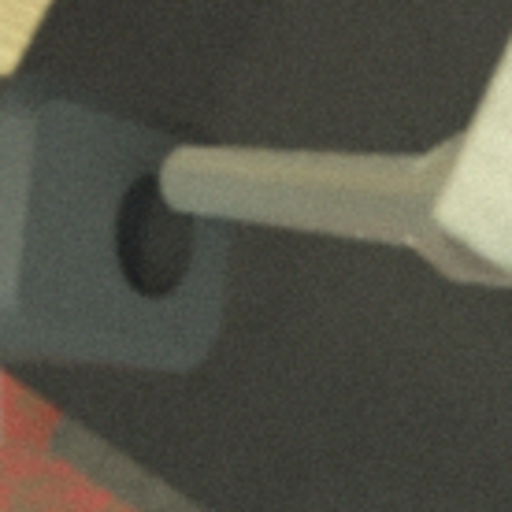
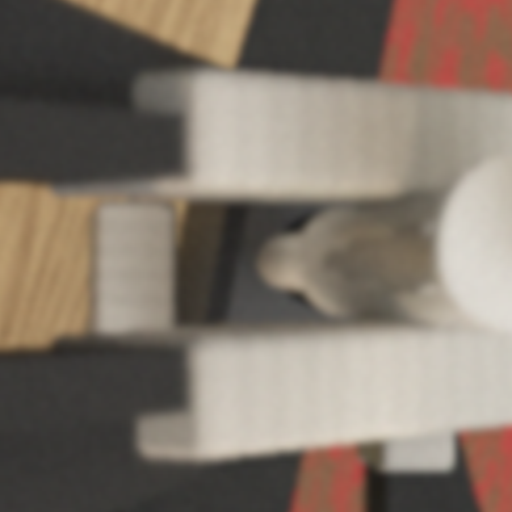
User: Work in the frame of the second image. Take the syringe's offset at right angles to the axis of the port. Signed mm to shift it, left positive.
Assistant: -4.1 mm
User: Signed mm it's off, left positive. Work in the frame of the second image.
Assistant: 4.1 mm
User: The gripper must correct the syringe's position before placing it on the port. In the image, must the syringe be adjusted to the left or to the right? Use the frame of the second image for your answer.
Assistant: To the right
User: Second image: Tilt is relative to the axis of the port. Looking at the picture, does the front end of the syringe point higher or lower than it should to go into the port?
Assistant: higher
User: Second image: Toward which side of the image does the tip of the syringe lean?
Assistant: Left
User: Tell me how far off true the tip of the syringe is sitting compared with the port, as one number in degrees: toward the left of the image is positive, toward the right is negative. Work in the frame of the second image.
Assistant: 5°
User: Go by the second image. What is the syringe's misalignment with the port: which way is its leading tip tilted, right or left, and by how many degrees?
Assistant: Left, 5 degrees
